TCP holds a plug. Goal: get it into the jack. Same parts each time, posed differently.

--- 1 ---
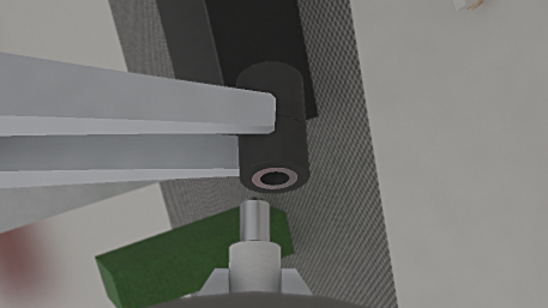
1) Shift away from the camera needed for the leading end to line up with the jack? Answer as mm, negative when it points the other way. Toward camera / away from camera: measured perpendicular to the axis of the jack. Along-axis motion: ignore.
7
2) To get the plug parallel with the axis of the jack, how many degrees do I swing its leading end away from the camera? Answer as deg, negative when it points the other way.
5
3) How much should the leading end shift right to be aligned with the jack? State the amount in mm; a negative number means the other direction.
6
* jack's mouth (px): [274, 178]
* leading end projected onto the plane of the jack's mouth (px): [253, 168]

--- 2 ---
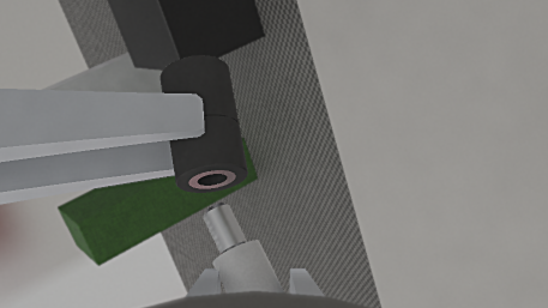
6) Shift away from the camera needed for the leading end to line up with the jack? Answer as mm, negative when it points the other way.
5
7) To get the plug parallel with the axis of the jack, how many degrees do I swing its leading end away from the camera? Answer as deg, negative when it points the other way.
3
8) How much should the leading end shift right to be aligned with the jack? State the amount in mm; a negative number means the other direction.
1
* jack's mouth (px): [212, 179]
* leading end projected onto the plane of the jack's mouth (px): [208, 173]

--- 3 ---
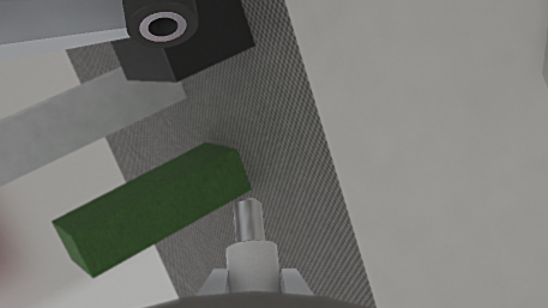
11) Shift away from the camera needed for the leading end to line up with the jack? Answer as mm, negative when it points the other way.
-9
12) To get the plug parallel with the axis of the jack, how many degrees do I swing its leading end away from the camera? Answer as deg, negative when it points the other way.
-1
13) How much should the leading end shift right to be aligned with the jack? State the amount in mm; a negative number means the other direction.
-14
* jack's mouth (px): [163, 27]
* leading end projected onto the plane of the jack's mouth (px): [213, 37]

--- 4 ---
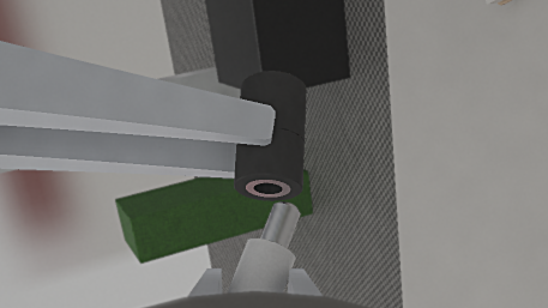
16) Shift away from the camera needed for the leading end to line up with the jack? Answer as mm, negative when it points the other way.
11
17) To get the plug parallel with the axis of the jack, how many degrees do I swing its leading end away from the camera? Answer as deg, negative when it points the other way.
-2
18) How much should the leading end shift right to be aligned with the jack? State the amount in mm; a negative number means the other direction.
-6
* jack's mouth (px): [268, 188]
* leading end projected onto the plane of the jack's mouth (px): [289, 174]

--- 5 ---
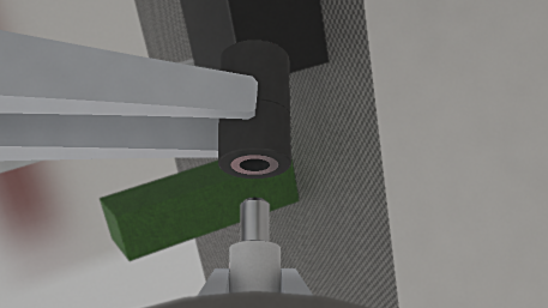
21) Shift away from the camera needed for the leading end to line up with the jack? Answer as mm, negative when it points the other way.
0
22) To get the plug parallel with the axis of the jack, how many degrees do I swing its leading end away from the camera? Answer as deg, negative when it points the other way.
0
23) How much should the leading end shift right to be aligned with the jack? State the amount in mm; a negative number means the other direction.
0
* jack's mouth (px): [254, 165]
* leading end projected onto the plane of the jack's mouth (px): [254, 165]

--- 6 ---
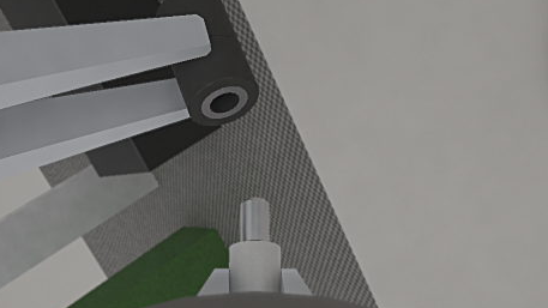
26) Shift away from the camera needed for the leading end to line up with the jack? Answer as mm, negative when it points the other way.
-11
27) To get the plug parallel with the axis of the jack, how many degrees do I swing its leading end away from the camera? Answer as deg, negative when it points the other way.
4
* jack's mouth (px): [224, 102]
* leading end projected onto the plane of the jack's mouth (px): [225, 126]
